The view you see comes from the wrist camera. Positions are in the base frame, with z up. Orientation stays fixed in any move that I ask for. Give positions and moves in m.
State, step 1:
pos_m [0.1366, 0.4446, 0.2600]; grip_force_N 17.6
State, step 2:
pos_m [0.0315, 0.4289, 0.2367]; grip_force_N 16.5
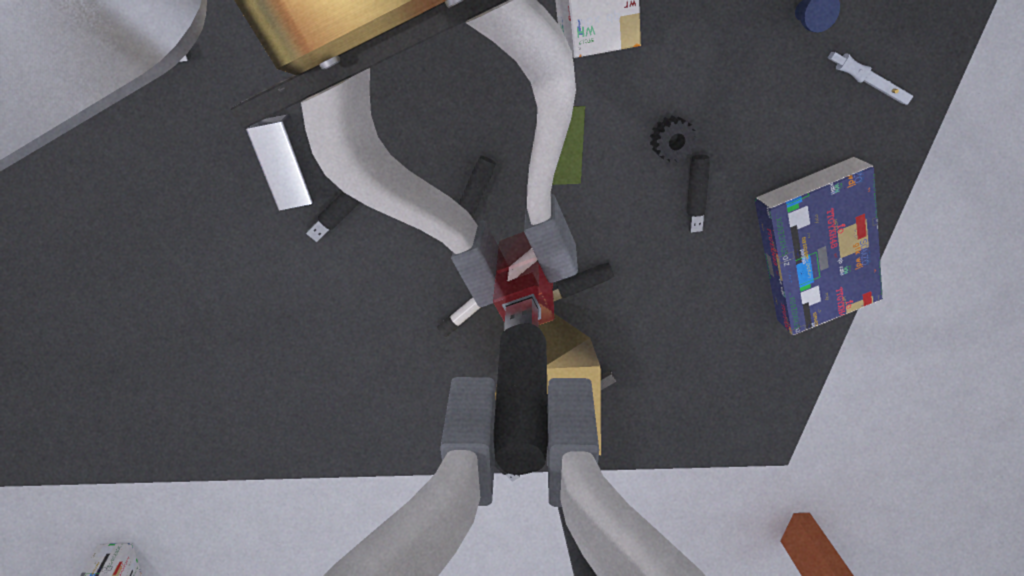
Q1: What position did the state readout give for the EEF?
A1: [0.0315, 0.4289, 0.2367]

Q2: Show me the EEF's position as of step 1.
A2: [0.1366, 0.4446, 0.2600]
